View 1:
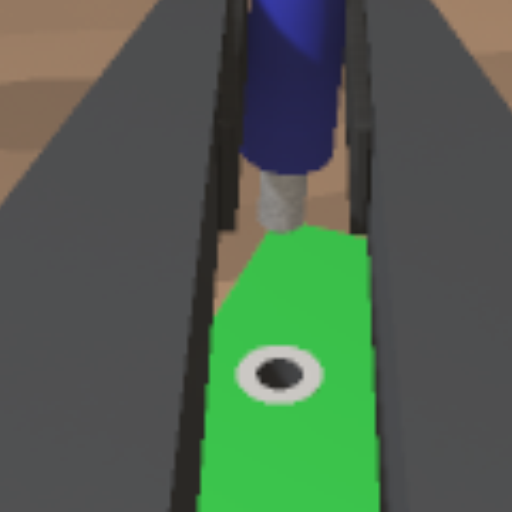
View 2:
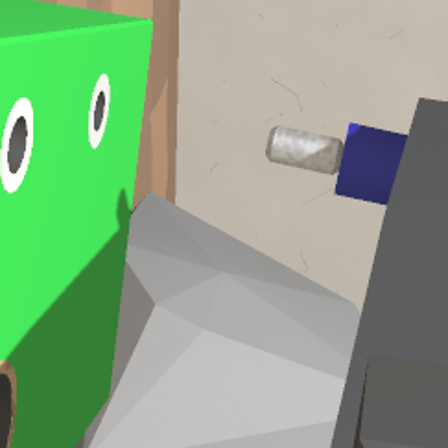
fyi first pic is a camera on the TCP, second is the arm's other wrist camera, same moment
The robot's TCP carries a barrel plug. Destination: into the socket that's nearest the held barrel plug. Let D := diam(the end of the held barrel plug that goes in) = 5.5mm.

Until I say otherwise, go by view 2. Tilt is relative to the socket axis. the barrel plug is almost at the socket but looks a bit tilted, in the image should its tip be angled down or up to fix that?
its tip should be angled down.

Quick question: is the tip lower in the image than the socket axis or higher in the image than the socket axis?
Lower

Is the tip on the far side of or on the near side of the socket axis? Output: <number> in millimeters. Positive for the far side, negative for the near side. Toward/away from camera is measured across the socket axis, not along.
-1
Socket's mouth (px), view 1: (279, 374)
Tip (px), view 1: (280, 223)
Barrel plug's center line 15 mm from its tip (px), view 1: (289, 119)
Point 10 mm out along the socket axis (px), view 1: (280, 313)
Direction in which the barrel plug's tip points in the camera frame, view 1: [-0.07, 0.86, 0.51]
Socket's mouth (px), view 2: (99, 111)
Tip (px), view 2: (268, 142)
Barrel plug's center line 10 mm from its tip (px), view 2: (335, 156)
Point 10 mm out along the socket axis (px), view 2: (167, 121)
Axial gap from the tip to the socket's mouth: 25 mm
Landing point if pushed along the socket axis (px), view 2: (96, 115)
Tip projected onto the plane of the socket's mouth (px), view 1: (279, 382)

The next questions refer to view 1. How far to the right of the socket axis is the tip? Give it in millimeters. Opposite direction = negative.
0
